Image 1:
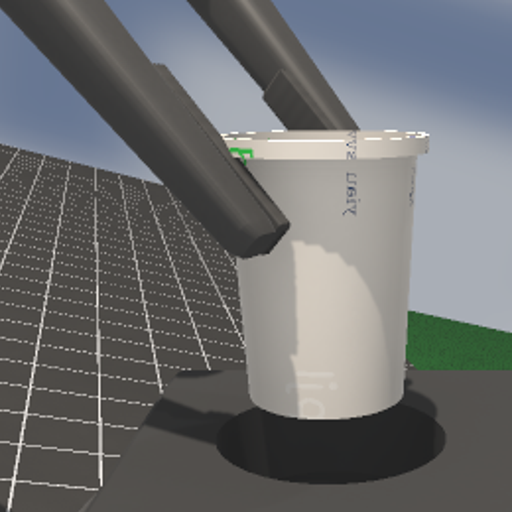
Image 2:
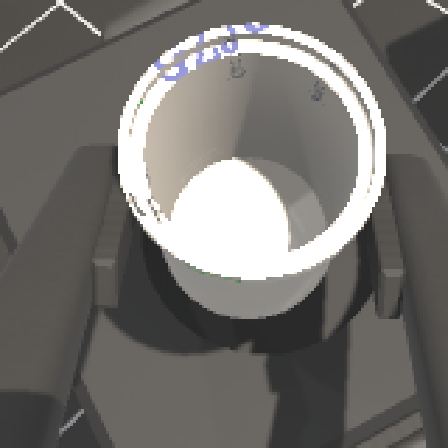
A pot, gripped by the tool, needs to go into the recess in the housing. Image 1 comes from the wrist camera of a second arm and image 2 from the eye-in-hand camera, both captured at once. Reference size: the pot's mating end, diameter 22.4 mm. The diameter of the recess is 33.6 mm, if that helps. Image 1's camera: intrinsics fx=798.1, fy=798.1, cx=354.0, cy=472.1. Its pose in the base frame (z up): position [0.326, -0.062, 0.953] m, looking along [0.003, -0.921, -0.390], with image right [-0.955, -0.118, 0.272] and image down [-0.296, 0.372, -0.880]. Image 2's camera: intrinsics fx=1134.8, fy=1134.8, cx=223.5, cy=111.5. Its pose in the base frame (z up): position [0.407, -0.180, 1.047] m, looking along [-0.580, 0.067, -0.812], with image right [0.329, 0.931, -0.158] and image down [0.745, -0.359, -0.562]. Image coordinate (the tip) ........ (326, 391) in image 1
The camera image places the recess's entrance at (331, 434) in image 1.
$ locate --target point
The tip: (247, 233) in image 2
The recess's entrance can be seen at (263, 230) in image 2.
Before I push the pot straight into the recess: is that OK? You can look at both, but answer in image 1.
Yes. It's lined up and straight, so slide it straight in.
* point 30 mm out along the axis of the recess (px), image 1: (328, 221)
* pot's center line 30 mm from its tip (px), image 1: (322, 173)
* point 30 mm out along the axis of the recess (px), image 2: (269, 159)
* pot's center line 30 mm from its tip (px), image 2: (251, 160)
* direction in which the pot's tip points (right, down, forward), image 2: [0.01, 0.36, 0.93]
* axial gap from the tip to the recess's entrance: 6 mm
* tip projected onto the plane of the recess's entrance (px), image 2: (247, 244)
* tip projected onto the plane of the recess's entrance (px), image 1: (327, 426)
